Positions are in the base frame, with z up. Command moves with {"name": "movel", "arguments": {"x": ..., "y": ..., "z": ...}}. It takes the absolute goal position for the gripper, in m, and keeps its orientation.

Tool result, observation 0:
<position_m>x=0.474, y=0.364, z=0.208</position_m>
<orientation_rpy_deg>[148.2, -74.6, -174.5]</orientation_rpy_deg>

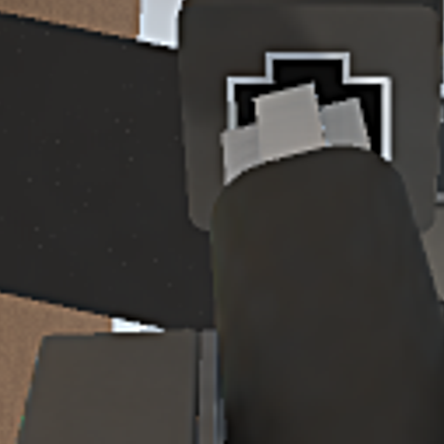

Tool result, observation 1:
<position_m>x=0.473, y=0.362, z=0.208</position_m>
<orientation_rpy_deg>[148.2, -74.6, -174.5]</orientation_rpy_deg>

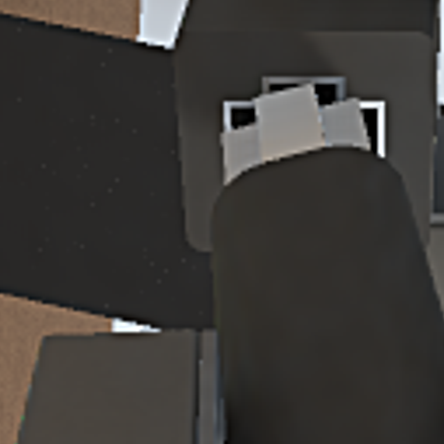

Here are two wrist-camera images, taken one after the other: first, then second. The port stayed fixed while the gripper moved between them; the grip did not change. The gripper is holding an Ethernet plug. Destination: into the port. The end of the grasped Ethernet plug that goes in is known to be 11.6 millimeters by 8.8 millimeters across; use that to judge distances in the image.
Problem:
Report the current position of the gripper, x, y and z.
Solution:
x=0.473, y=0.362, z=0.208
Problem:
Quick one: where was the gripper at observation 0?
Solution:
x=0.474, y=0.364, z=0.208
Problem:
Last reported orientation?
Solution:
[148.2, -74.6, -174.5]
